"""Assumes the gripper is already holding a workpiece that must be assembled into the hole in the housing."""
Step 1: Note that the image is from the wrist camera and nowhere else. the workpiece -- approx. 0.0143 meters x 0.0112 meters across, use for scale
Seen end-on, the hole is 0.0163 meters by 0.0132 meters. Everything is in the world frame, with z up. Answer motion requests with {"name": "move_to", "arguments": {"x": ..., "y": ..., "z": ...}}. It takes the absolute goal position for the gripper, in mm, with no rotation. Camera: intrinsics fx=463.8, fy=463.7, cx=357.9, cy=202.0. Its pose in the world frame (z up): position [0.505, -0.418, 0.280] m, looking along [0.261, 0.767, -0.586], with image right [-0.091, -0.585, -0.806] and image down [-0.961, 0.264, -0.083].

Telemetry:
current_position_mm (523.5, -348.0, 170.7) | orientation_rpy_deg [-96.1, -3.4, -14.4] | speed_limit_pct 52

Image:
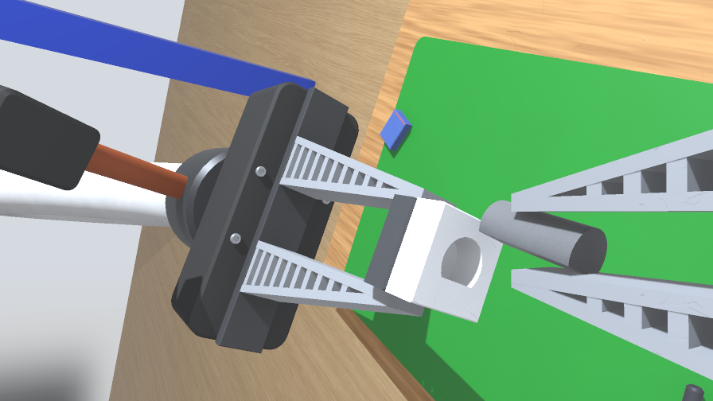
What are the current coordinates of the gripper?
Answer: (523.5, -348.0, 170.7)
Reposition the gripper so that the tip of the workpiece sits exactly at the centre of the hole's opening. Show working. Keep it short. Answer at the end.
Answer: Now at (523.5, -348.0, 170.7)
Move by (-10.3, 8.6, 7.6)
x: 523.5 - 10.3 = 513.2
y: -348.0 + 8.6 = -339.4
z: 170.7 + 7.6 = 178.3
So: {"name": "move_to", "arguments": {"x": 513.2, "y": -339.4, "z": 178.3}}
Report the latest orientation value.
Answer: [-96.1, -3.4, -14.4]
